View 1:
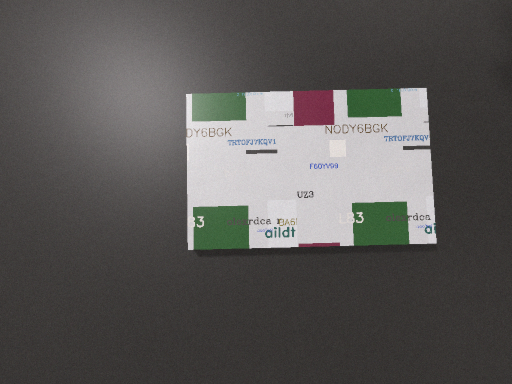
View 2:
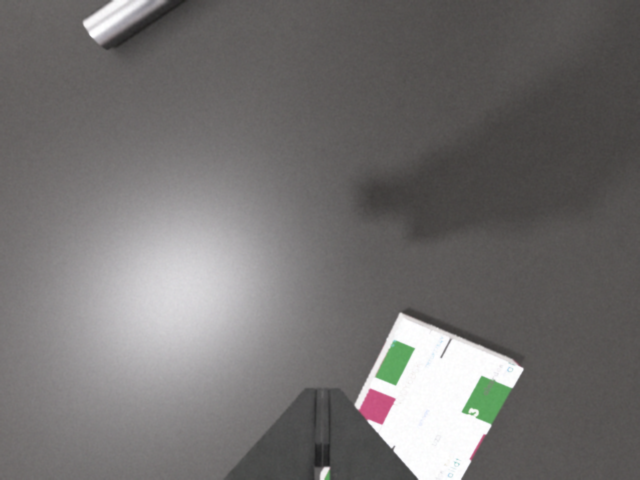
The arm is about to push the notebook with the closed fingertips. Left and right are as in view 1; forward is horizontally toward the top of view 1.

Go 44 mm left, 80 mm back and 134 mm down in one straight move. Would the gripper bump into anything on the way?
Yes
